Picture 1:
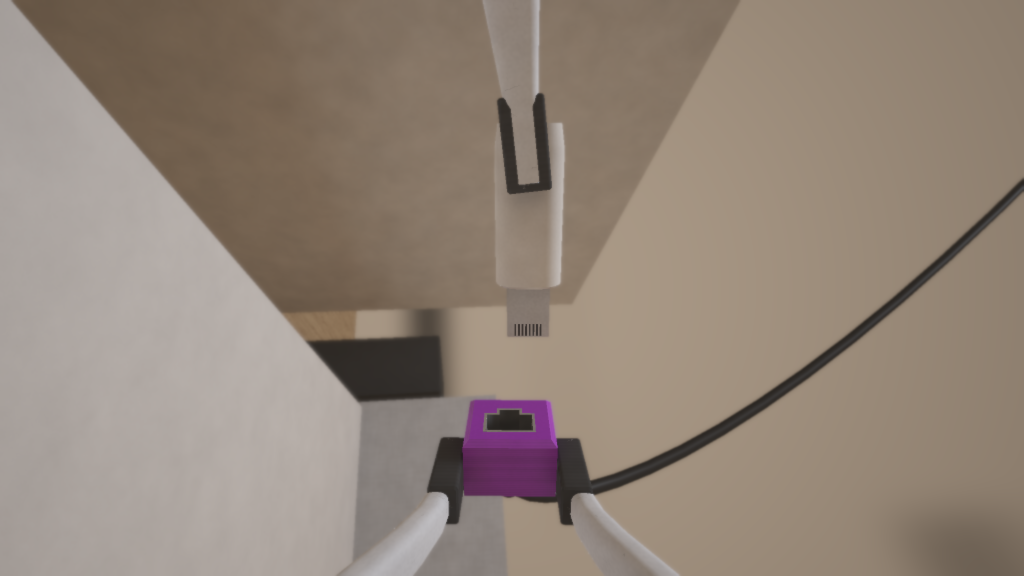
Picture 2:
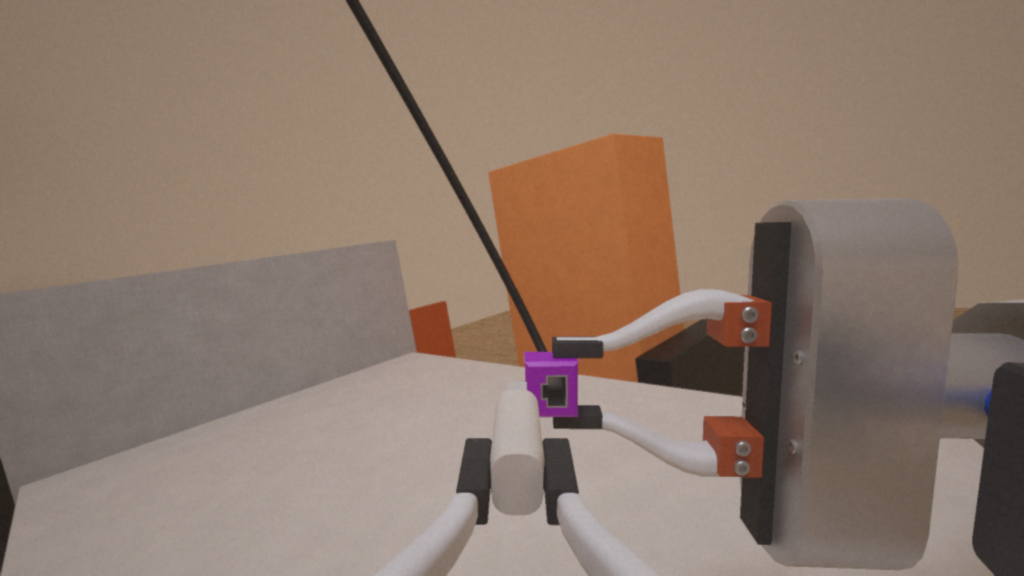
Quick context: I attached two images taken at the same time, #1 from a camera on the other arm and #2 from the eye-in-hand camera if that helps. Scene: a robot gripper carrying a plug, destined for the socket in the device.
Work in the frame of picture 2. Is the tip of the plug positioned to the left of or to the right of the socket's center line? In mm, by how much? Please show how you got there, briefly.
Tip at (517, 397), socket at (556, 391)
Gap along the axis ≈ 18.8 mm
Pushed straight in, it lands at (517, 380)
Its miss has a component of 38.1 px to the left
Scale that way ≈ 2.5 px/mm
Offset = 38.1 / 2.5 = 15.2 mm
Answer: left, 15.2 mm
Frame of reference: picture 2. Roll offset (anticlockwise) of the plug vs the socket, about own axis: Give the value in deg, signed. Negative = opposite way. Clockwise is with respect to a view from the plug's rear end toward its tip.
-1
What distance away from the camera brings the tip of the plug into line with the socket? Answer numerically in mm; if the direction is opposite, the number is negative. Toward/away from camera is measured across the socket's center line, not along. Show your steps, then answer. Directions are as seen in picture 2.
Picture 2: tip at (517, 397), socket at (556, 391)
Picture 1: tip at (527, 332), socket at (509, 422)
Let g be the gap along the axis, d the offset away from picture 2's camera, and s the offset to the right in picture 2
s ≈ -15.2 mm
In picture 2 it looks -1.0 mm out along the axis: 0.35 g + 0.93 d + 0.11 s = -1.0
In picture 1 it looks 24.4 mm out along the axis: 0.83 g - 0.06 d - 0.56 s = 24.4
Solving: g = 18.7 mm, d = -6.3 mm
Answer: 6.3
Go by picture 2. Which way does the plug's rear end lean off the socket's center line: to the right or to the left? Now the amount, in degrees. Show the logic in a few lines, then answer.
Tip at (517, 397)
50 mm back along its center line: (517, 472)
If it were straight, that would be at (516, 470)
The difference has a component of 0.7 px to the right
At about 3.97 px/mm, that's 0.7 / 3.97 = 0.2 mm
Its rear end leans asin(0.2 / 50) = 0° that way
Answer: 0 degrees
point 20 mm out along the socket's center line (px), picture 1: (509, 353)
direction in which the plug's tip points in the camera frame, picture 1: [0.00, 0.95, 0.31]
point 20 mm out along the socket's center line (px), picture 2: (561, 411)
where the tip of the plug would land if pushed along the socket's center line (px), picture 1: (526, 391)
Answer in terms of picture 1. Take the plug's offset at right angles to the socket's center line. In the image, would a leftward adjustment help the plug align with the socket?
Yes
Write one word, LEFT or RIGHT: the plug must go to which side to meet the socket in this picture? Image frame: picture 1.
LEFT
